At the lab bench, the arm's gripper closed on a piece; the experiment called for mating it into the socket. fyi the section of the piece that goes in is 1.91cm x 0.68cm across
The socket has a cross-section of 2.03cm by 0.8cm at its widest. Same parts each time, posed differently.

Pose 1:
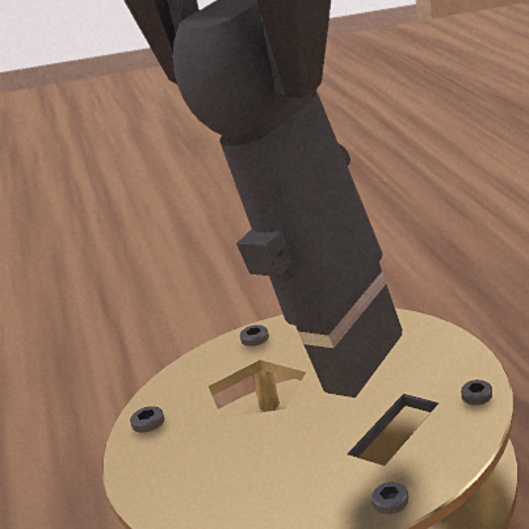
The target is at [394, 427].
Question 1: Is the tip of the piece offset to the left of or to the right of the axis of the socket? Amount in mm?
Left, 3.8 mm
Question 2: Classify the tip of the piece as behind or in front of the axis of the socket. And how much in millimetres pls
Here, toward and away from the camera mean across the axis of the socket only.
Behind, 0.8 mm
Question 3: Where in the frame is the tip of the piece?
[365, 363]

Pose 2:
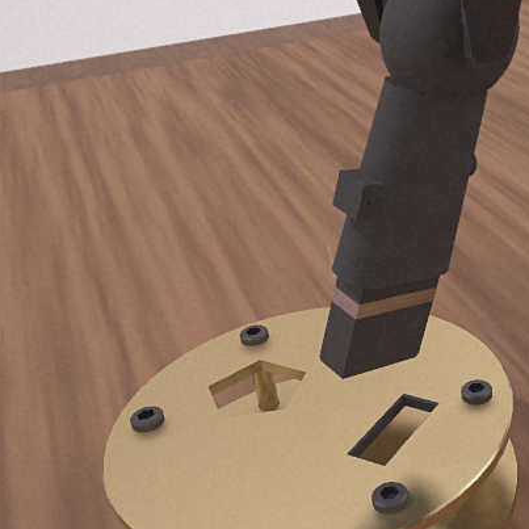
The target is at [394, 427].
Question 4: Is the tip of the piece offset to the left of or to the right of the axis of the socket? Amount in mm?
Left, 2.9 mm
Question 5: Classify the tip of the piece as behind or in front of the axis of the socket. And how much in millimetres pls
In front, 3.3 mm
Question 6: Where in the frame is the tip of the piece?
[369, 359]

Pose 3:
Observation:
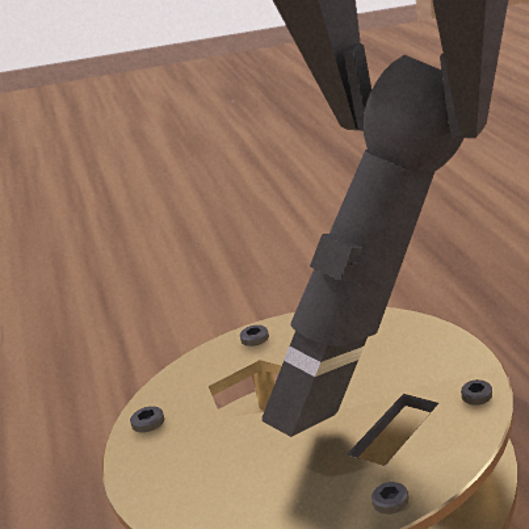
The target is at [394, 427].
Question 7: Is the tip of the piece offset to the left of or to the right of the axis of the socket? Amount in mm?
Left, 17.8 mm
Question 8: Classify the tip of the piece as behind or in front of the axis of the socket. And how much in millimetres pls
In front, 0.2 mm
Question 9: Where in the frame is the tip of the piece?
[300, 418]

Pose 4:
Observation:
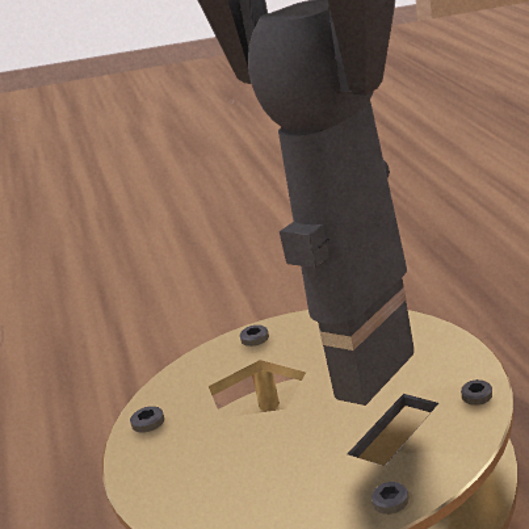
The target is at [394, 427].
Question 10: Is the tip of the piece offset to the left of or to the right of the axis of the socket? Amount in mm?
Left, 2.1 mm
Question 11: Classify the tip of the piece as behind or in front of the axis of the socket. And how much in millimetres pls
Behind, 2.2 mm
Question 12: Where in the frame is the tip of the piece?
[376, 376]

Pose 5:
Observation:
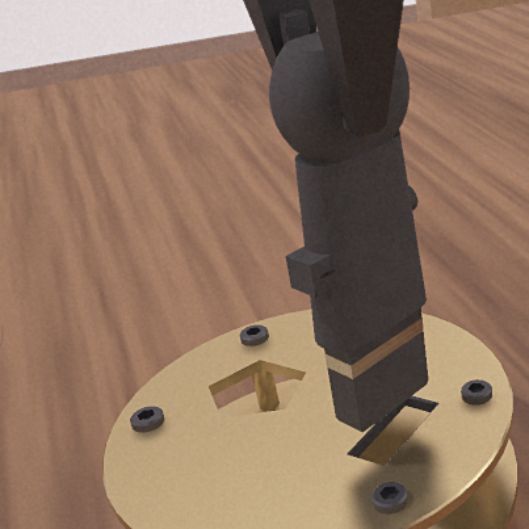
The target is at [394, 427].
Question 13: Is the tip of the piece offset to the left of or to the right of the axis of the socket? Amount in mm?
Left, 1.4 mm
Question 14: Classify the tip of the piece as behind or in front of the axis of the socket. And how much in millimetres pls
In front, 1.7 mm
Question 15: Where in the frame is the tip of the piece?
[383, 402]

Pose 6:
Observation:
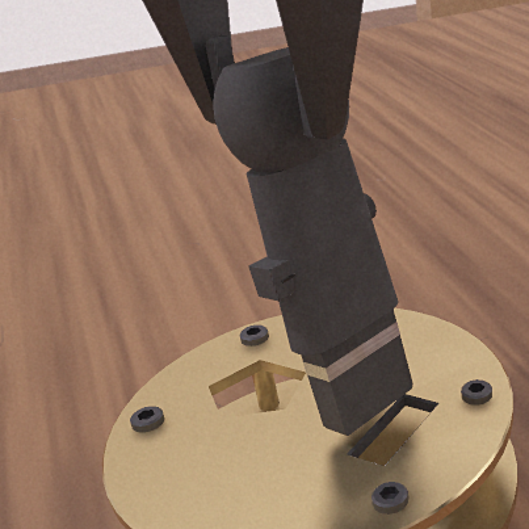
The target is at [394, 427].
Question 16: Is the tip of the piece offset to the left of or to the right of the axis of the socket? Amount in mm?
Left, 4.2 mm
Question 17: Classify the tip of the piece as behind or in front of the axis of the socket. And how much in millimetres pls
Behind, 3.3 mm
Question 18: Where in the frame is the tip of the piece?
[370, 408]

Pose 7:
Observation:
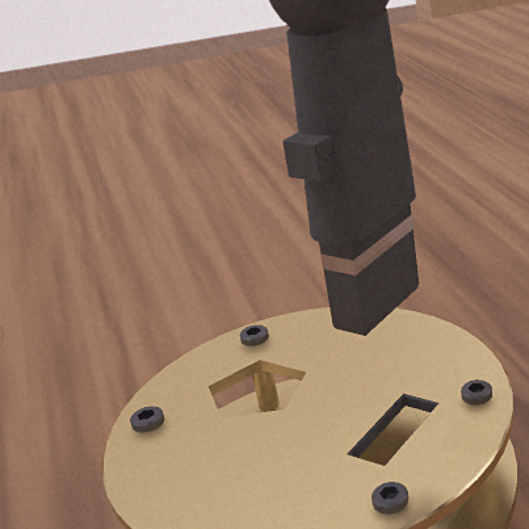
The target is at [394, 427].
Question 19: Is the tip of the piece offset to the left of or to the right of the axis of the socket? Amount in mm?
0.0 mm
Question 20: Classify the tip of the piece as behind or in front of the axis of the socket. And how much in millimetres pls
0.0 mm
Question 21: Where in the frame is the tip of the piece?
[378, 307]

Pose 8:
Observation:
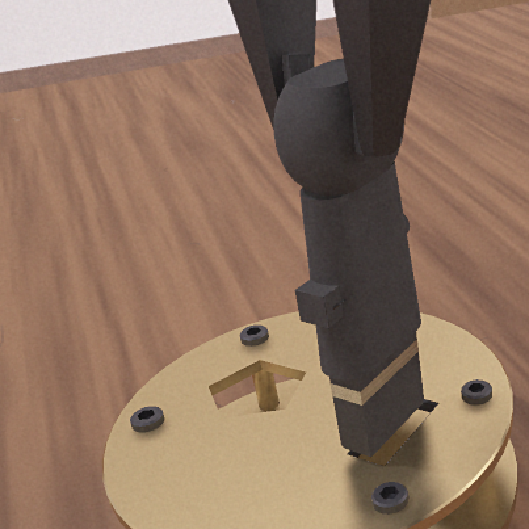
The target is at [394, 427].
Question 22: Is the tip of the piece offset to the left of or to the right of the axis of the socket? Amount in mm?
Left, 1.9 mm
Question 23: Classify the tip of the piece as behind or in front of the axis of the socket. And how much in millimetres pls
In front, 1.4 mm
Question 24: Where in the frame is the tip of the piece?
[384, 425]
